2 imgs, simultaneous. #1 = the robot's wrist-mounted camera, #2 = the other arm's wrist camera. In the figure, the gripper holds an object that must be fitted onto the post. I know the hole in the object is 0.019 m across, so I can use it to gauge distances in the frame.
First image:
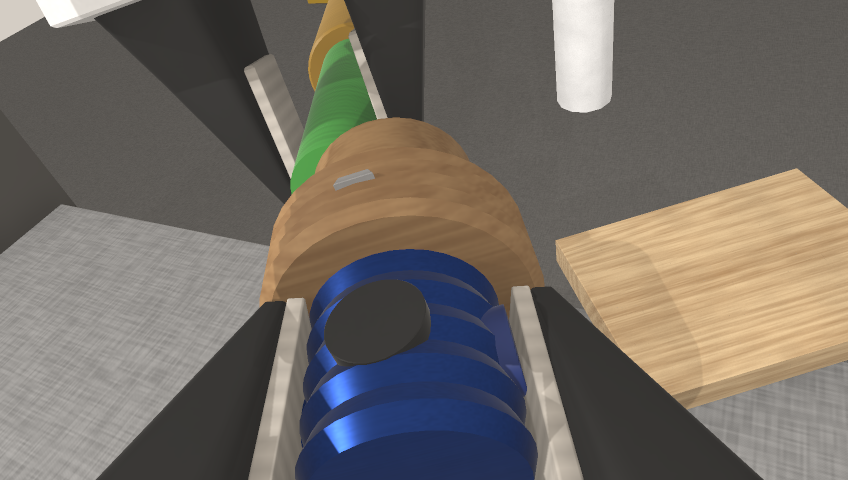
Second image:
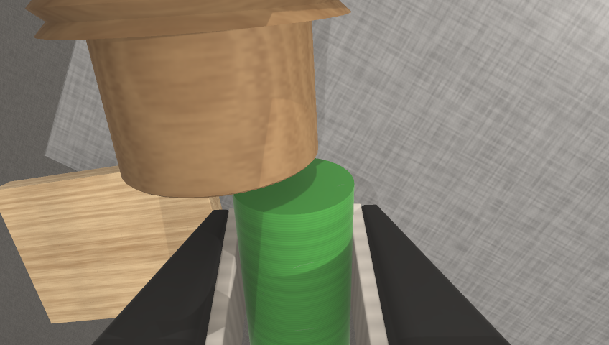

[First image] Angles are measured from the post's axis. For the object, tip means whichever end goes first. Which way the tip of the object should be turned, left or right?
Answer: It should be turned to the right.
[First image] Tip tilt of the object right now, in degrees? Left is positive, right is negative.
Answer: +3°
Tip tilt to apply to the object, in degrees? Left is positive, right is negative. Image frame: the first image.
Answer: -3°
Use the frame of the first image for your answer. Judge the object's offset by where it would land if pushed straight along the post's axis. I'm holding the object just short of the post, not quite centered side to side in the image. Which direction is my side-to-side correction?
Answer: Leftward.
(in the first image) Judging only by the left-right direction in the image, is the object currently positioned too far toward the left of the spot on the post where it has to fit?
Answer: No
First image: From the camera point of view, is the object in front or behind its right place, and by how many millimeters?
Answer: In front, 4 mm
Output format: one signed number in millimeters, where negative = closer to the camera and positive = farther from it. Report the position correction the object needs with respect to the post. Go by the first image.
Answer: 4
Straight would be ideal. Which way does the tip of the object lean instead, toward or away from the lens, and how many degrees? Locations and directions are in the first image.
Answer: Toward the lens, 2°
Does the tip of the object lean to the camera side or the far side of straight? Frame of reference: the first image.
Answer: It leans to the camera side, by 2°.
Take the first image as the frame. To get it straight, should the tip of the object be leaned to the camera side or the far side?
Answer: Lean it 2° to the far side.
